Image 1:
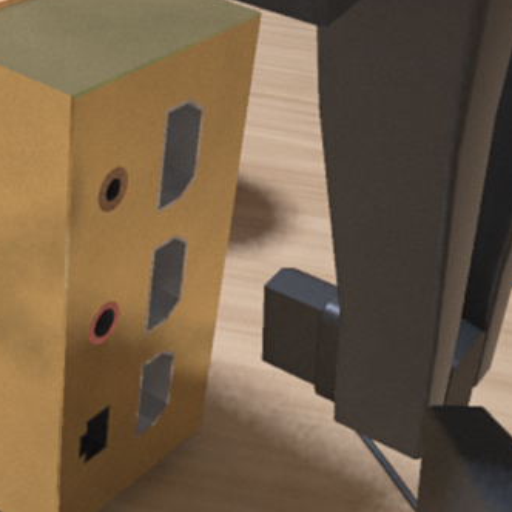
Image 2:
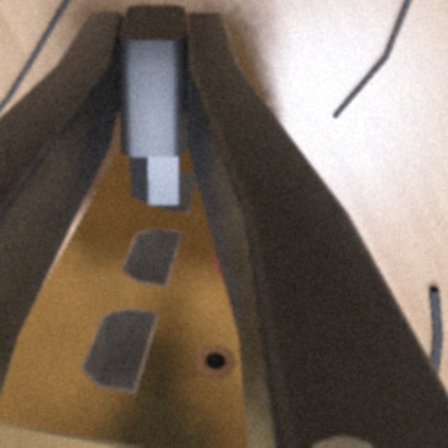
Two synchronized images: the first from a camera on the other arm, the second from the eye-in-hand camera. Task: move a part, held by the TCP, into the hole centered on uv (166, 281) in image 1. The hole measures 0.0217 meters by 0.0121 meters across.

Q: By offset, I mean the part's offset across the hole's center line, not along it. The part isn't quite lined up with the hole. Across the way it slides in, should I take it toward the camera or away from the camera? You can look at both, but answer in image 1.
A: away
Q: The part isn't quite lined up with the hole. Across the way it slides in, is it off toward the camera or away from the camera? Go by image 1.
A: toward
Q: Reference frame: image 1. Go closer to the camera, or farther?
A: Farther.
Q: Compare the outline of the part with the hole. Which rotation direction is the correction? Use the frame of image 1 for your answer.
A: Clockwise
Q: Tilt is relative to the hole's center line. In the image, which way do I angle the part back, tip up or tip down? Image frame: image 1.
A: Tip up
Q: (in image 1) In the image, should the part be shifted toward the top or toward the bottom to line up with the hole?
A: Toward the bottom
